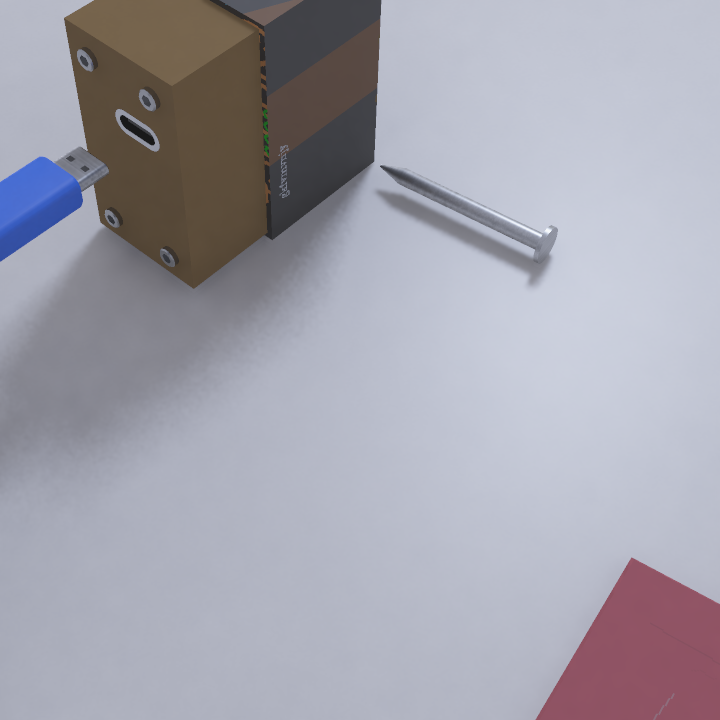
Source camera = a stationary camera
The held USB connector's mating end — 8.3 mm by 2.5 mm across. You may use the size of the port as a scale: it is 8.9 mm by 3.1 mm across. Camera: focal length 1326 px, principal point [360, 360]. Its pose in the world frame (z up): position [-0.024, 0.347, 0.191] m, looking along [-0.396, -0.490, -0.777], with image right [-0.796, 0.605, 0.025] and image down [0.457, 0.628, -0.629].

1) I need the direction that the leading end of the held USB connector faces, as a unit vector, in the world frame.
[-0.98, -0.20, 0.00]
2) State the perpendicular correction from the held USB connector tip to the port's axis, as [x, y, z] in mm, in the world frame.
[0.0, 0.0, 0.0]
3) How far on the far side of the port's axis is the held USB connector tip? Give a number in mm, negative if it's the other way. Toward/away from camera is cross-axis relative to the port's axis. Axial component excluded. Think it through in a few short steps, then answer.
Leading end at [93, 159], port at [137, 130]
Gap along the axis ≈ 10.2 mm
Pushed straight in, it lands at [137, 130]
Its miss has a component of 0.1 px nearer to the camera
Scale that way ≈ 2.65 px/mm
Offset = 0.1 / 2.65 = 0.0 mm
Answer: 0.0
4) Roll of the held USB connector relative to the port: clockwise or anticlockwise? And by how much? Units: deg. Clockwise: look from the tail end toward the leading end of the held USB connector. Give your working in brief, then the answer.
Across its leading end, its midline runs from [77, 148] to [109, 170]
Matched to the port, that would run from [77, 148] to [109, 170]
So it's rolled about 0°
Answer: 0°
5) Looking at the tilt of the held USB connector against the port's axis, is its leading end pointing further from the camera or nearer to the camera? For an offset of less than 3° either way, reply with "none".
none
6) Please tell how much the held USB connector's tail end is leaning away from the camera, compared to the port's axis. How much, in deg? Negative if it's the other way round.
0
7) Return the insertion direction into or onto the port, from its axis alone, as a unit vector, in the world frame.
[-0.98, -0.20, 0.00]
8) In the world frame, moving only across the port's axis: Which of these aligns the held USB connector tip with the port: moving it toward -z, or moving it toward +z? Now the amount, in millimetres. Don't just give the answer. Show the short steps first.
Move toward the bottom of the picture ≈ 0.0 mm, along [-0.15, 0.72, -0.68]
Move further from the camera ≈ 0.0 mm, along [0.14, -0.66, -0.74]
z: 0.0 × -0.68 + 0.0 × -0.74 = 0.0 mm
Answer: 0.0 mm
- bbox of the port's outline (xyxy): [120, 115, 155, 145]
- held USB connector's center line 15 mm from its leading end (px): [25, 204]
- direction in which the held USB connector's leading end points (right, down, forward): [0.66, -0.58, 0.49]
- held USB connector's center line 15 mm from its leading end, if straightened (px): [25, 204]
